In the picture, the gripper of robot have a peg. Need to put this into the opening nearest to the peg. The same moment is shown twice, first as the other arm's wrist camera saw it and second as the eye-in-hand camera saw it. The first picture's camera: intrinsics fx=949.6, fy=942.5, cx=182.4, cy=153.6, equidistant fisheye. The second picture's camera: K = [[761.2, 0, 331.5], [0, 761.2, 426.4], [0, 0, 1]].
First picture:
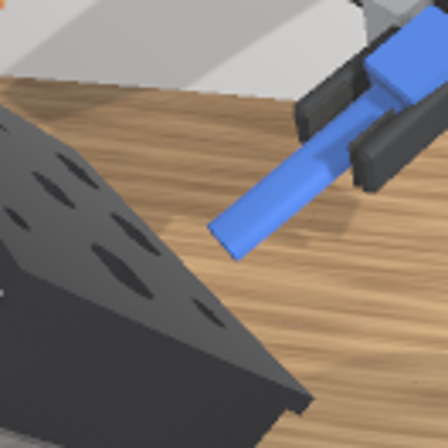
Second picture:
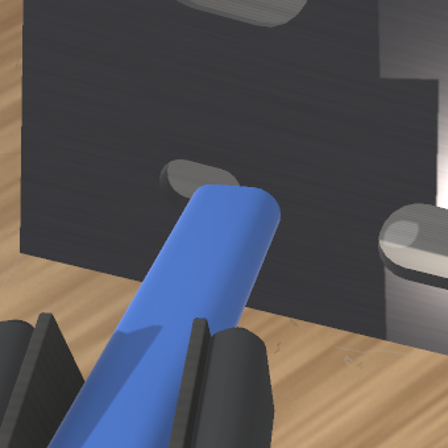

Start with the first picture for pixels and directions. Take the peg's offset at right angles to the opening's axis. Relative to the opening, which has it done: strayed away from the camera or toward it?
away

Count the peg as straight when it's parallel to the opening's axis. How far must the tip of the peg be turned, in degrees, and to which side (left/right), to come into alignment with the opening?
13 degrees, right

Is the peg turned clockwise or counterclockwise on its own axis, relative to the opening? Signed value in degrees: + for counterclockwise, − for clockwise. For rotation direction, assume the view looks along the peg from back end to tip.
13

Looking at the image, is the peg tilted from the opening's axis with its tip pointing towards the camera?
yes
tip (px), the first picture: [221, 244]
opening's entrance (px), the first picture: [208, 313]
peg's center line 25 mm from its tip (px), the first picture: [299, 178]
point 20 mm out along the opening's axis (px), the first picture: [258, 248]
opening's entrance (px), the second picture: [200, 188]
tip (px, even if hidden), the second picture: [236, 207]
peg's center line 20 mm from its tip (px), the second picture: [194, 294]
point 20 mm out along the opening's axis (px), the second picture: [170, 229]
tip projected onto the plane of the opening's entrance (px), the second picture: [252, 178]
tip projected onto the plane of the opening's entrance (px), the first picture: [184, 292]

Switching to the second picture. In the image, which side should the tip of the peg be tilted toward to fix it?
Left

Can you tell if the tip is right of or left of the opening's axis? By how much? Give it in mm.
8.2 mm right
